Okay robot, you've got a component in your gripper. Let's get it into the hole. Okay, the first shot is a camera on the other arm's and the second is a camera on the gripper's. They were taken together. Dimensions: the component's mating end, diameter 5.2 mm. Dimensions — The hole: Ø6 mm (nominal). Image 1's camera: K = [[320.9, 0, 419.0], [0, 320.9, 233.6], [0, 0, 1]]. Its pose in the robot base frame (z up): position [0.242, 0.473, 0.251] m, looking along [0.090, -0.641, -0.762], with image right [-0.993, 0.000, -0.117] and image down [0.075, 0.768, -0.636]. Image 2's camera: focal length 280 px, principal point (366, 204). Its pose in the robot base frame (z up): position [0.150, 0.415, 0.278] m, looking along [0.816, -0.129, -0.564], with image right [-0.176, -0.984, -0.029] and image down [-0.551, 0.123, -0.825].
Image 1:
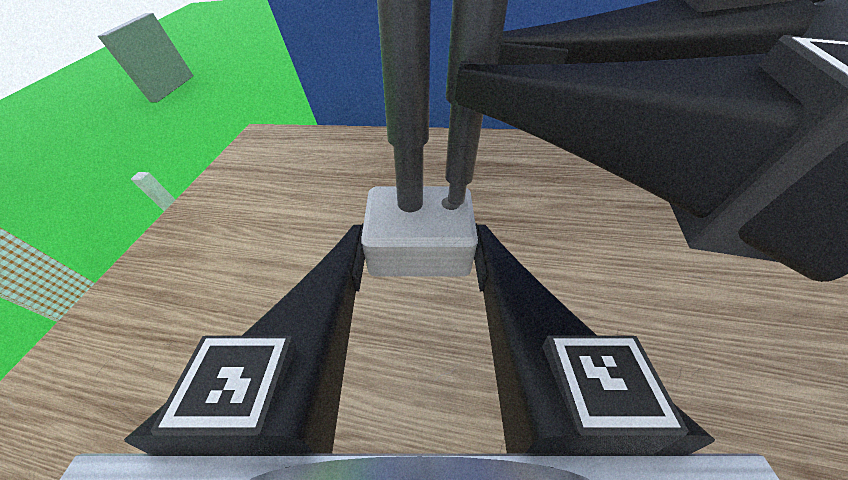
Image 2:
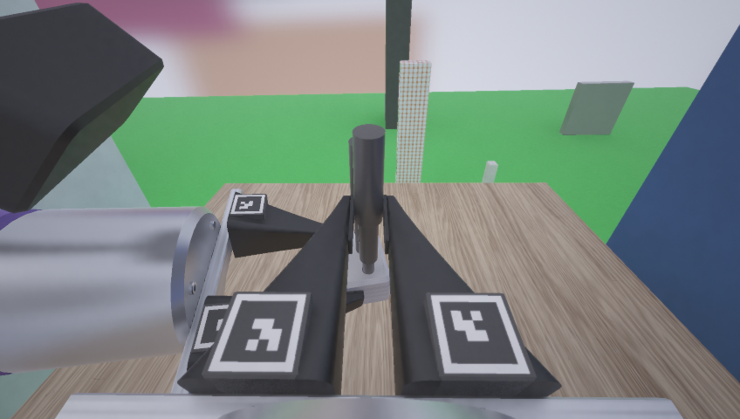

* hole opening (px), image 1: (450, 203)
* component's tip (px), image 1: (456, 200)
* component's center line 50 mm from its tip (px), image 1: (478, 10)
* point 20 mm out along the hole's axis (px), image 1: (456, 149)
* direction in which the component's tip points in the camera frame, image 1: [0.00, 0.64, 0.77]
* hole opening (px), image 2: (368, 269)
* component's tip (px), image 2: (368, 269)
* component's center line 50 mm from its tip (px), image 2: (368, 182)
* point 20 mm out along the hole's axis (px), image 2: (368, 240)
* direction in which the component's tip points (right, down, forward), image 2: [0.00, 0.76, 0.66]
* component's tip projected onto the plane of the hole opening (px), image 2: (368, 271)
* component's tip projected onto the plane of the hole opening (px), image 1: (455, 203)

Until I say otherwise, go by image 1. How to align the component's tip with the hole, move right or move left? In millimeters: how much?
left, 1.5 mm

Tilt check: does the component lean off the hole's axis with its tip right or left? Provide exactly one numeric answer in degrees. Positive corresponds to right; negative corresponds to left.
0
